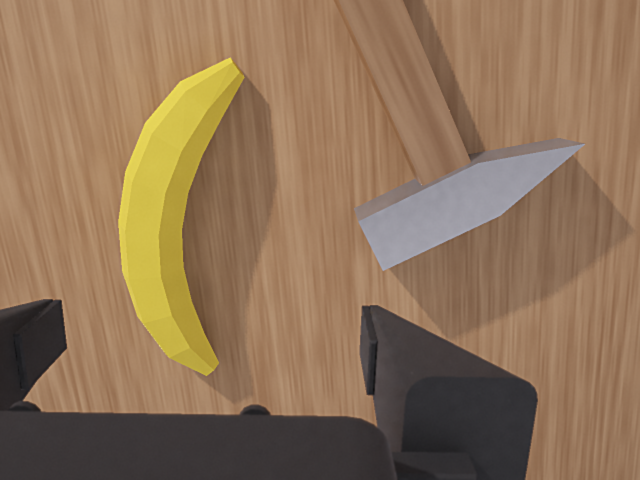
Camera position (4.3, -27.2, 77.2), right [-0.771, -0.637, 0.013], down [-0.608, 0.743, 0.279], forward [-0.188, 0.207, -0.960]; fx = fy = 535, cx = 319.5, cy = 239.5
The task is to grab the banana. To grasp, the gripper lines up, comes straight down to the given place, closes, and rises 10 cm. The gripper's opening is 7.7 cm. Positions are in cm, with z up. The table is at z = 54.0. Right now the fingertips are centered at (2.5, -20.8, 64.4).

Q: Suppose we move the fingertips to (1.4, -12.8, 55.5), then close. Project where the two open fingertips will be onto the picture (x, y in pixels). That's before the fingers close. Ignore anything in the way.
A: (77, 377) and (246, 380)

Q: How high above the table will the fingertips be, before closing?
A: 1.5 cm

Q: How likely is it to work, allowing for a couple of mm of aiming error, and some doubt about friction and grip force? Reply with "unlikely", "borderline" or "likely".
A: unlikely
